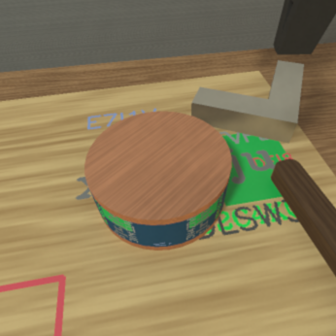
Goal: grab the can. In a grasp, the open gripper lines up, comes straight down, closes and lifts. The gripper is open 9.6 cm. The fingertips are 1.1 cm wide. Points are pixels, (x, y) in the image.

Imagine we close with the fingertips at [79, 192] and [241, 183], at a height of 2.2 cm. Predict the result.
It's held firmly, and lifts cleanly.
